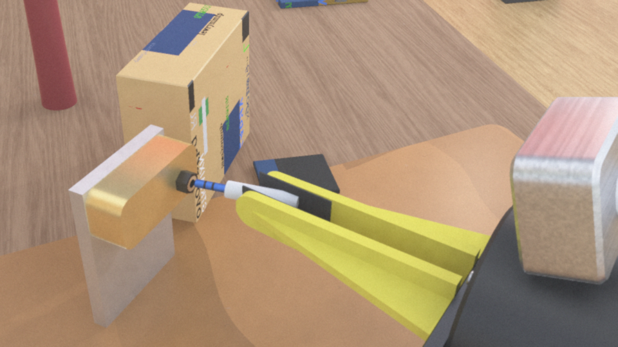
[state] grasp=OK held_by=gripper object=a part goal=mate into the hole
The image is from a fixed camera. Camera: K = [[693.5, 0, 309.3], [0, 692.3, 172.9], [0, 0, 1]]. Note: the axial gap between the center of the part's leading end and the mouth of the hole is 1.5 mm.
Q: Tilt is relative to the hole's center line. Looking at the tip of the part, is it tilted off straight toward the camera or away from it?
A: Toward

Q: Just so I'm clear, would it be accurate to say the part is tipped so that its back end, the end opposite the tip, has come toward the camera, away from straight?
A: No
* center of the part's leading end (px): [195, 182]
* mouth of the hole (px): [192, 183]
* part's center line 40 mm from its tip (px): [288, 200]
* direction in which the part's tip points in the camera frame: [-0.97, -0.18, 0.17]
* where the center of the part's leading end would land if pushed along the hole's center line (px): [191, 181]
